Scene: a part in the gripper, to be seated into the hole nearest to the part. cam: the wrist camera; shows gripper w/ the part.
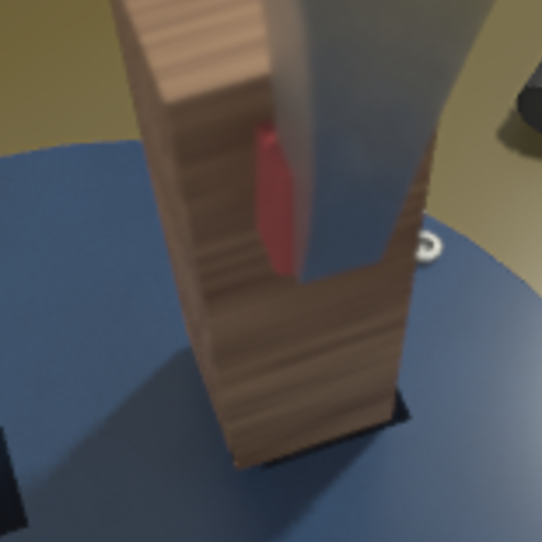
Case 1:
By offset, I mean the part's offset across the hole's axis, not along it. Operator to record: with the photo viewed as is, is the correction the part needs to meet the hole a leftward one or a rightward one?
Rightward
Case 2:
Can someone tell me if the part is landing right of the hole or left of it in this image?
It's landing left of it.
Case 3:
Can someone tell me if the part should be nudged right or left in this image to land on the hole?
It should be nudged right.
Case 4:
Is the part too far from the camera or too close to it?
Too close to the camera, by 0.9 mm.
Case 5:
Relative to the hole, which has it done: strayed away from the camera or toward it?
toward
